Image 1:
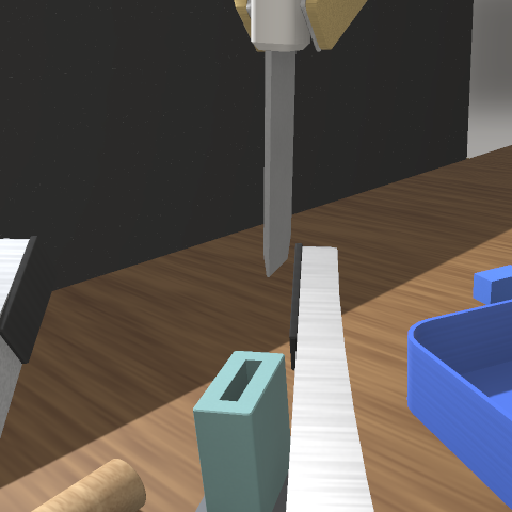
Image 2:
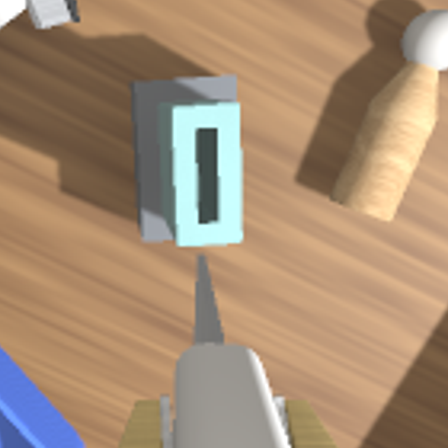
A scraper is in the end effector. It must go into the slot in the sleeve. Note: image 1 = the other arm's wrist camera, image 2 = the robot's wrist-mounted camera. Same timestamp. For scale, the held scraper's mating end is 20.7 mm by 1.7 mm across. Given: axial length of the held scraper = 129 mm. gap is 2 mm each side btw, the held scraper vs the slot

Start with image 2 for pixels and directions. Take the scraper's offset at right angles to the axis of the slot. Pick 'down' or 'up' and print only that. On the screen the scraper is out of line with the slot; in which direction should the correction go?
up
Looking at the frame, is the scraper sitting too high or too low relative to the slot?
Too low
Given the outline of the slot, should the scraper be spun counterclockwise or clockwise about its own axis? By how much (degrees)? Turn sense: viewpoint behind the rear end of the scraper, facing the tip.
Counterclockwise, 4 deg
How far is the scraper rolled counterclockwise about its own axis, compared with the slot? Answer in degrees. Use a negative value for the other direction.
-4
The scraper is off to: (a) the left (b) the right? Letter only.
a
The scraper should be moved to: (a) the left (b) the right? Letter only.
b
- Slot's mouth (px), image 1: [241, 379]
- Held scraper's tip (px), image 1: [277, 267]
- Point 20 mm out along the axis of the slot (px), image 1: [235, 319]
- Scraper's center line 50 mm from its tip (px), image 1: [280, 106]
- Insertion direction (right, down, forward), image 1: [0.04, 0.93, 0.37]
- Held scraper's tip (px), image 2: [197, 290]
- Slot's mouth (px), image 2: [207, 176]
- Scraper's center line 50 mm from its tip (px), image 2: [210, 368]
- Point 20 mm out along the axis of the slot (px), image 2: [219, 186]
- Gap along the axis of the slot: 28 mm
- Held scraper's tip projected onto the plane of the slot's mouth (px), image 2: [184, 262]
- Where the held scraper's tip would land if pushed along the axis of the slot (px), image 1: [283, 347]
